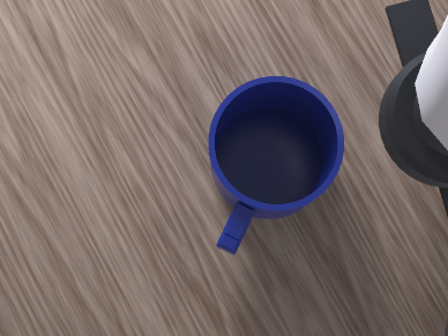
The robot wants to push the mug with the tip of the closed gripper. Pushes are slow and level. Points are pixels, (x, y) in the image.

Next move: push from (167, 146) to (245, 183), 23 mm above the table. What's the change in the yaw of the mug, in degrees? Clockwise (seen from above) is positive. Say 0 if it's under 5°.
-22
